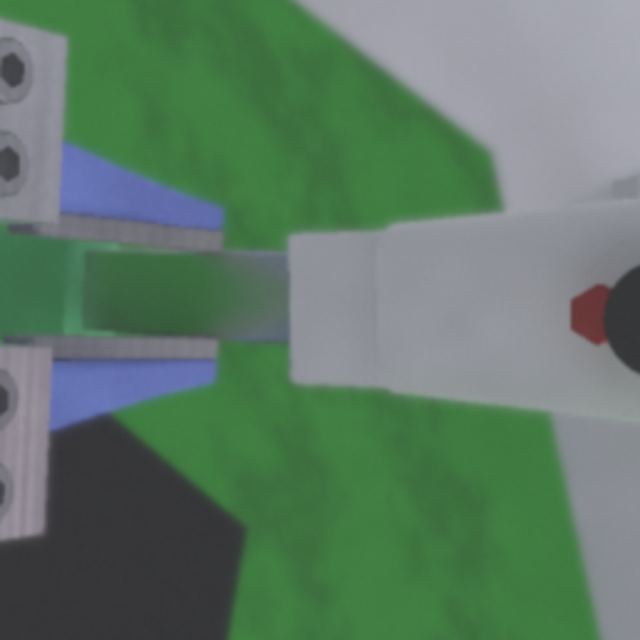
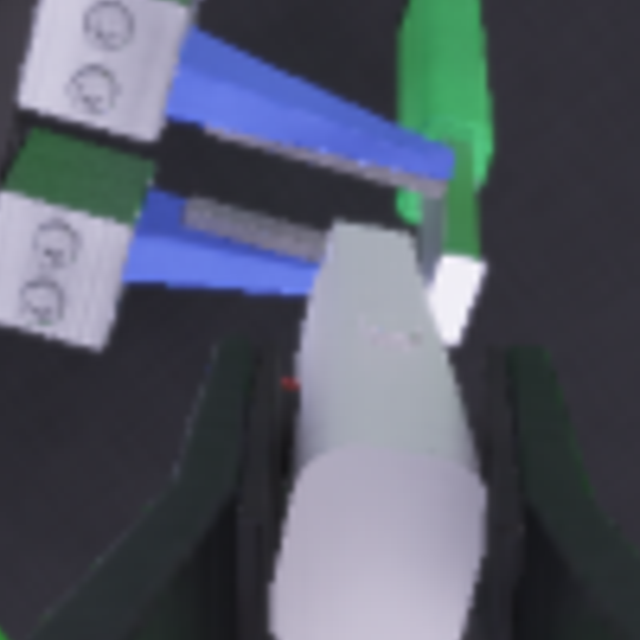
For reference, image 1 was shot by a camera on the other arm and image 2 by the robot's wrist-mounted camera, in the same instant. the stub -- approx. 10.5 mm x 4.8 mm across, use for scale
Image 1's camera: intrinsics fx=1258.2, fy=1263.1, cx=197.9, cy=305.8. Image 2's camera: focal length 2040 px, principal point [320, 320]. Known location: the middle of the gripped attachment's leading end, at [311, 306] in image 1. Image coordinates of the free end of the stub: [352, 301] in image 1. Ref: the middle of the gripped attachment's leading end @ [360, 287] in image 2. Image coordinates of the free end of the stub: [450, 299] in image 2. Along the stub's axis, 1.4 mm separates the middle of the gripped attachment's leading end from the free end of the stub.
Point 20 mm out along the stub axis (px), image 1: [523, 308]
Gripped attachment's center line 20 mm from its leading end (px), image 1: [495, 307]
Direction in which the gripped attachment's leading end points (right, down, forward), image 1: [-0.81, -0.01, 0.58]
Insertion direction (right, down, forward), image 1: [-0.79, -0.04, 0.61]
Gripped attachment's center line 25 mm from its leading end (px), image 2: [366, 383]
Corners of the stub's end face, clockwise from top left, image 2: [443, 253], [483, 264], [456, 343], [417, 333]
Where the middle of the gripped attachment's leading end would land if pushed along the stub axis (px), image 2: [360, 281]
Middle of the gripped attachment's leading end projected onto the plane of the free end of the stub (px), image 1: [300, 306]

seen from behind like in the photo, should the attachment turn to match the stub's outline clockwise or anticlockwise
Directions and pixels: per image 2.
clockwise

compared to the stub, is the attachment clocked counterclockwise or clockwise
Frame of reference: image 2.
counterclockwise

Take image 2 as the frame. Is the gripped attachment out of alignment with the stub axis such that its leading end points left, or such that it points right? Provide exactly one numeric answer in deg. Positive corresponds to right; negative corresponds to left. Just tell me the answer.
-3

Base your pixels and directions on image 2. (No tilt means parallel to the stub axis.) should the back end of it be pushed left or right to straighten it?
left

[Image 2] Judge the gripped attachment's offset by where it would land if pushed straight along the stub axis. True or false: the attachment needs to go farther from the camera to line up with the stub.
True

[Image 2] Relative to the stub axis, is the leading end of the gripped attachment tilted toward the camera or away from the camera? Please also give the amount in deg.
Away, 1°

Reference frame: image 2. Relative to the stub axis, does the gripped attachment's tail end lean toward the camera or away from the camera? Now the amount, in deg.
Toward, 1°

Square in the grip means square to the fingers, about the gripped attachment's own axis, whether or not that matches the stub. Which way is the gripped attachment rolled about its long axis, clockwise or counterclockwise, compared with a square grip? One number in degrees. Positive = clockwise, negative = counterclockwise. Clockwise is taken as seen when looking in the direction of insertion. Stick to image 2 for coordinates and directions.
10

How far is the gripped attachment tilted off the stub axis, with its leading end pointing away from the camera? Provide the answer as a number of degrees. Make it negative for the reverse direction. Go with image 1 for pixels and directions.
-2

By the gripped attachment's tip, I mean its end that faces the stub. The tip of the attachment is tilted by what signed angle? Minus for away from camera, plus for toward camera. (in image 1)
+2°
